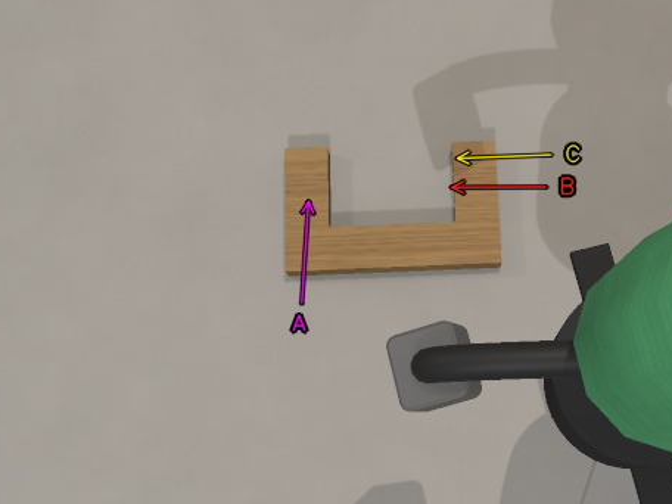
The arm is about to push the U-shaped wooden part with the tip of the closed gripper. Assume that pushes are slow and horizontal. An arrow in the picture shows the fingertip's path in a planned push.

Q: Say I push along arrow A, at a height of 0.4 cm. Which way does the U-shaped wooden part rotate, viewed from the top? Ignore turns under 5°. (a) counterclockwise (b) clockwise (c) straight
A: b
